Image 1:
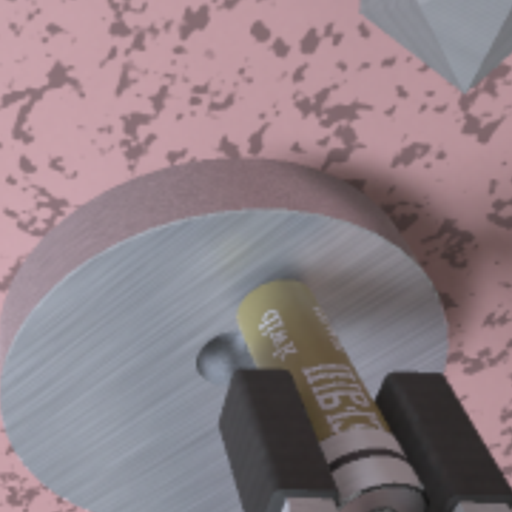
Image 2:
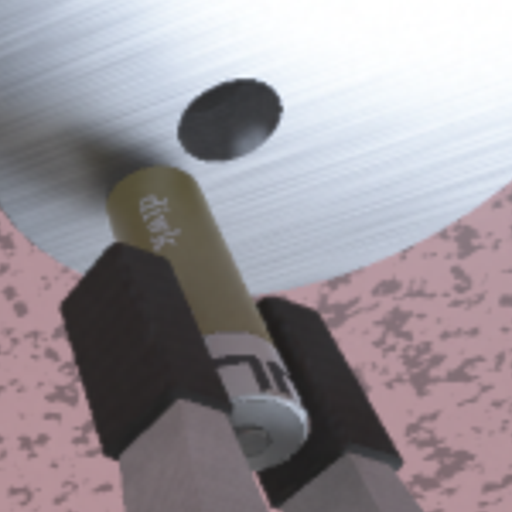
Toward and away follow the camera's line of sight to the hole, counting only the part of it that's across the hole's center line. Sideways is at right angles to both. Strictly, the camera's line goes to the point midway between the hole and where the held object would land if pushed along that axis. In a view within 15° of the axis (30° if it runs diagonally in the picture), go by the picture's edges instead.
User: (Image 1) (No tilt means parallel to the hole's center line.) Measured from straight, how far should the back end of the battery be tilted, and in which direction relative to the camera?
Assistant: 1.8°, toward the camera
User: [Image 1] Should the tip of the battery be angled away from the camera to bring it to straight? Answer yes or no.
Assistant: yes
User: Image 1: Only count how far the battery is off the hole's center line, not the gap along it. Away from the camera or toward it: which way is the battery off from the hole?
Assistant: toward
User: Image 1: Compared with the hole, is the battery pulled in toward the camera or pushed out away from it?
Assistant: Pulled in
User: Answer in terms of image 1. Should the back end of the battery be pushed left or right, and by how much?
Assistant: Left, 3.0°
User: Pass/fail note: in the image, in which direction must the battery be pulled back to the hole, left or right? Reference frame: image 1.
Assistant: Left
